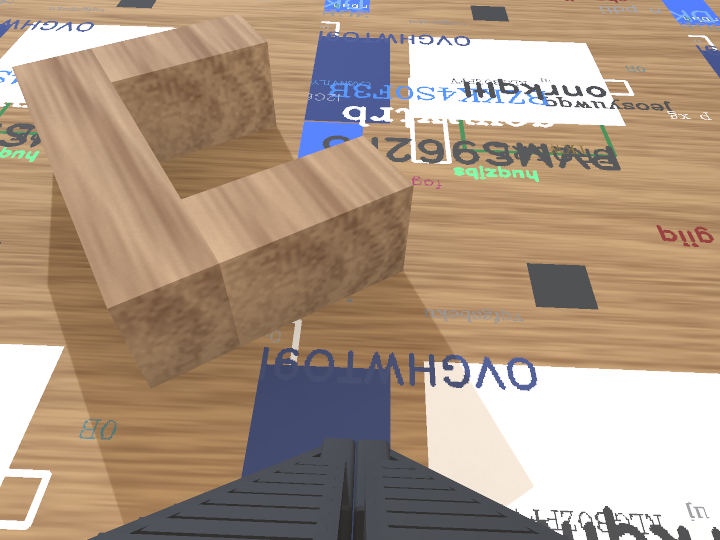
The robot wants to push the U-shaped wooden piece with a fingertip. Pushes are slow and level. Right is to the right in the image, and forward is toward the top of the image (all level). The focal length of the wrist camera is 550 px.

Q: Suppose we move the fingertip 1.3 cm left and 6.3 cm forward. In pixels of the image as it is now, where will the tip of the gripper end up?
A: (307, 234)

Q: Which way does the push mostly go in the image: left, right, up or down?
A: up

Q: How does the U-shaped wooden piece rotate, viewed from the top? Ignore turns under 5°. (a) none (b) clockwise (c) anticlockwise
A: c
